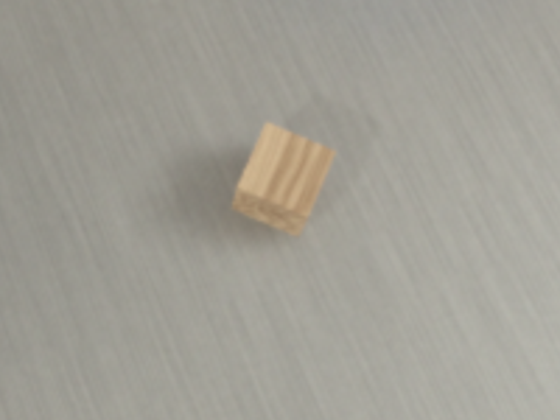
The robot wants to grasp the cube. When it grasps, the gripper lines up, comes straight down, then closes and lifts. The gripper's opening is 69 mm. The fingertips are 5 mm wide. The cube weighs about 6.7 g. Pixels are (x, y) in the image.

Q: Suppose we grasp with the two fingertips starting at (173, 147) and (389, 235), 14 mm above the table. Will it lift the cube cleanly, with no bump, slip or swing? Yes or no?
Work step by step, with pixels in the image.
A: Way in: clear.
The fingers overlap it by 9 mm from their tips.
Width at the pads: 21 mm
Once gripped, the pads press on it head-on.
Weight: about 6.7 g
Center of mass: (282, 180), 4 mm horizontally from the middle of where it's gripped
The pads can hold that.
Answer: Yes
